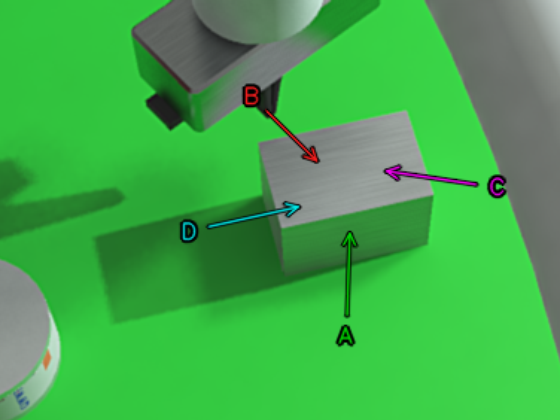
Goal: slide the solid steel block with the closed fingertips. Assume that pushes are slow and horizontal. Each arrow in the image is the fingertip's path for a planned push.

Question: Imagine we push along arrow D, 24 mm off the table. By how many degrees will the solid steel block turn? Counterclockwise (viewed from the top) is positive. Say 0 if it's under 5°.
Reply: 0

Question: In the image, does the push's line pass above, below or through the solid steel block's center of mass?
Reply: Through it

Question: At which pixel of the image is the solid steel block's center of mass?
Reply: [344, 194]

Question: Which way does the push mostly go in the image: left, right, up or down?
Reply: right
